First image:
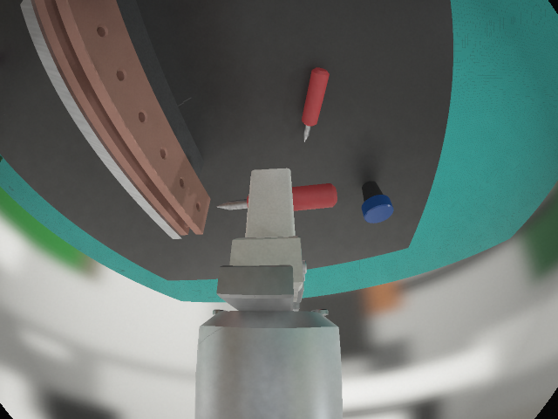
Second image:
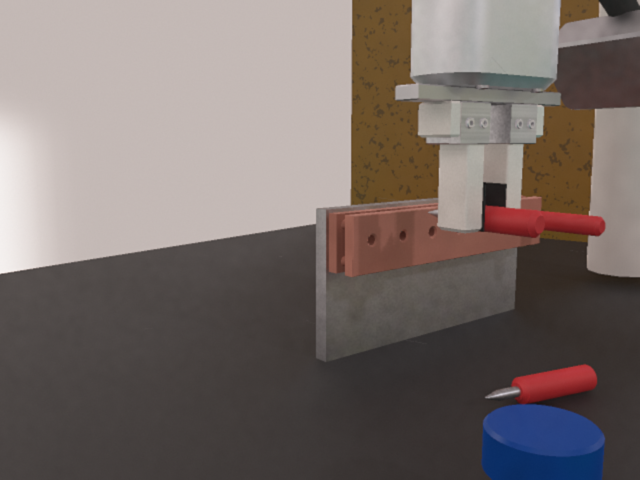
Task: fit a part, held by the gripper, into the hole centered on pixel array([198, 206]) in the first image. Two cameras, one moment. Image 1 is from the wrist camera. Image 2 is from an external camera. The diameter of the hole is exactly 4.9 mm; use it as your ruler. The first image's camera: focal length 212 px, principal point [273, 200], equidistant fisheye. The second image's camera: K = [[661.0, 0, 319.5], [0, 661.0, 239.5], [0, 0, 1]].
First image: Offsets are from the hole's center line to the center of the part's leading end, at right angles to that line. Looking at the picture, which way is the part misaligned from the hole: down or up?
Down
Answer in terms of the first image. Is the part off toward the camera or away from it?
toward
